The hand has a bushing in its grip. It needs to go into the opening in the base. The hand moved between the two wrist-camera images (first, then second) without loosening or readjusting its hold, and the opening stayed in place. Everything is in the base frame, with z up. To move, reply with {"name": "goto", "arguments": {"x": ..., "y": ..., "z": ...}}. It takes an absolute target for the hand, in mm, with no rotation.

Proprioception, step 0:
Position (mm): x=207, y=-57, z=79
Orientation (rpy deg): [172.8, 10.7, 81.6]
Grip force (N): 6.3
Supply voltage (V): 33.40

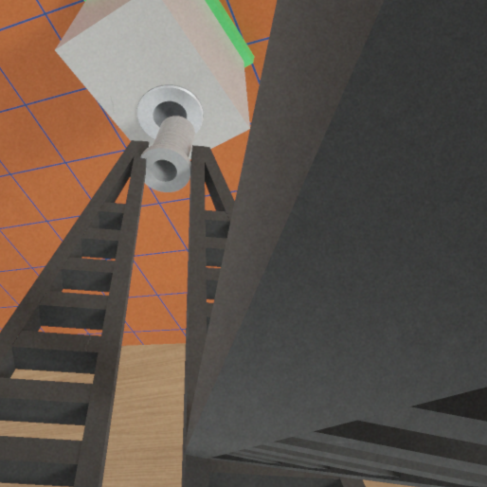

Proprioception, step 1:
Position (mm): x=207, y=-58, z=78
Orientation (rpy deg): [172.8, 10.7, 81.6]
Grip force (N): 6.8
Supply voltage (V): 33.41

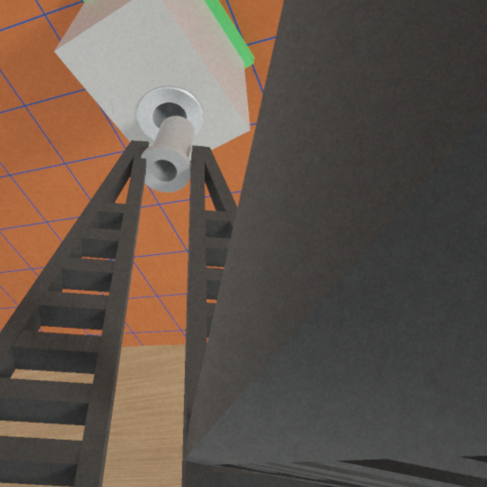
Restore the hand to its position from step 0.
{"name": "goto", "arguments": {"x": 207, "y": -57, "z": 79}}

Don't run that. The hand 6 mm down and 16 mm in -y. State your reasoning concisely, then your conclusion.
Now at x=207, y=-58, z=78
Move by x=0, y=-16, z=-6
x: 207 + 0 = 207
y: -58 - 16 = -74
z: 78 - 6 = 72
Answer: {"name": "goto", "arguments": {"x": 207, "y": -74, "z": 72}}
